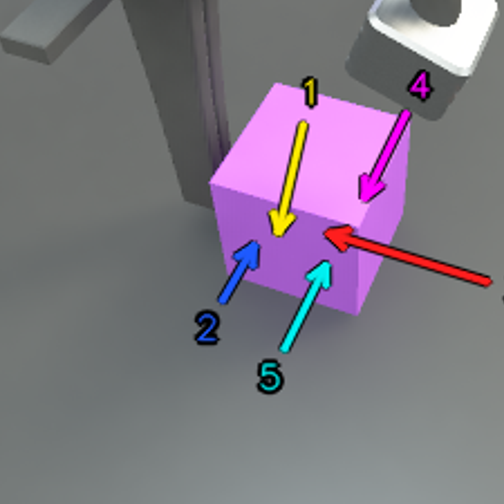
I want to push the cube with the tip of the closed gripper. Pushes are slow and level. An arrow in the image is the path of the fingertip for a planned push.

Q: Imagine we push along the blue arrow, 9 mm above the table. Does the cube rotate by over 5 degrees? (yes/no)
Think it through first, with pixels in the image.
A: The push goes from (222, 300) to (254, 246).
In the image, it goes mostly up.
The center of mass is at (316, 199). Projected to the push's height, it's at (317, 228).
The push's line passes left of the center of mass.
Pushing up, left of the center of mass, turns it clockwise.
Answer: yes
